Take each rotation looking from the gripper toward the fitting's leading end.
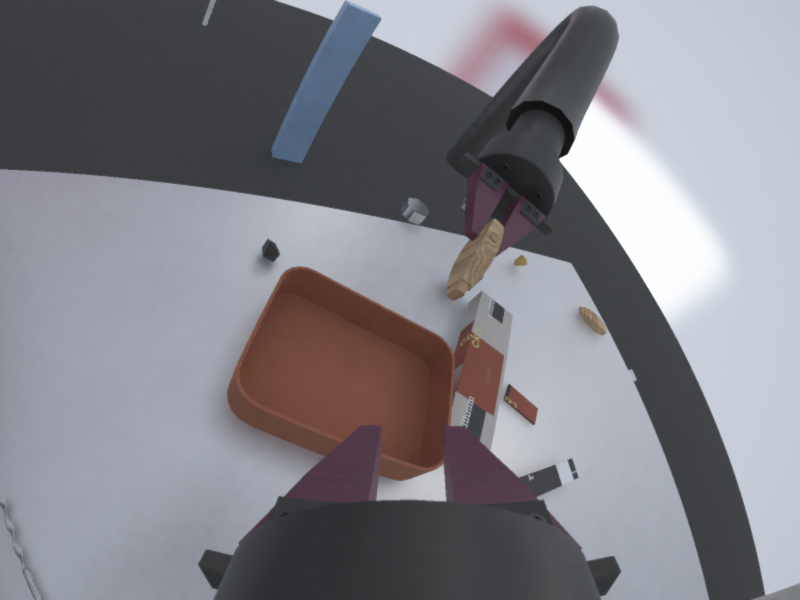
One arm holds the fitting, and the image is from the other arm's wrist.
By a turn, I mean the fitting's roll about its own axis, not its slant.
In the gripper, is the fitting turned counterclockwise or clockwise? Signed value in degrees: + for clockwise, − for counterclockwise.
-5
